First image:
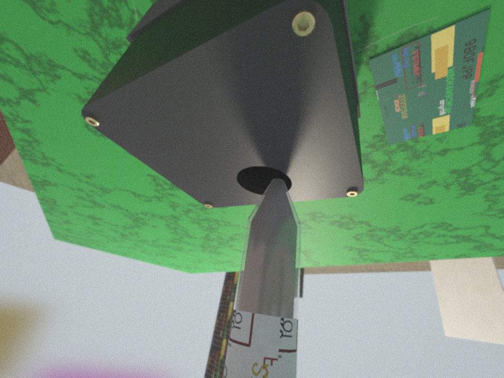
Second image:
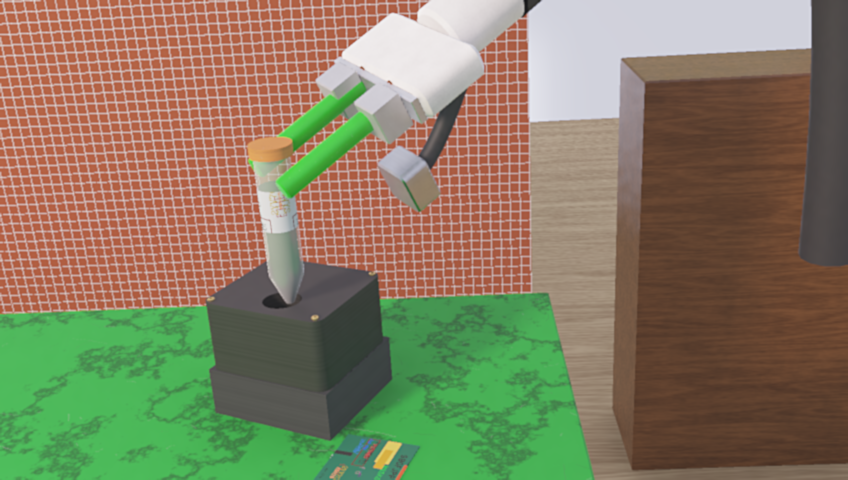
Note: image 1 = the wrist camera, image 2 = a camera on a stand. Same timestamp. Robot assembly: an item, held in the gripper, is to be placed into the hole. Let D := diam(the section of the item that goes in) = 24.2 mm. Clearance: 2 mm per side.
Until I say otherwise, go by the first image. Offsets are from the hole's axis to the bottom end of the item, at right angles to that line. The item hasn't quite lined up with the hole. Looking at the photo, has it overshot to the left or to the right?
It has overshot to the right.
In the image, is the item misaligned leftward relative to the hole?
No
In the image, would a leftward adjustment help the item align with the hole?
Yes
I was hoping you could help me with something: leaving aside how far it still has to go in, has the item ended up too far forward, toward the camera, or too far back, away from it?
forward
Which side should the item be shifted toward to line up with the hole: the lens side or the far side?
the far side
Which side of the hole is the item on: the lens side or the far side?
the lens side
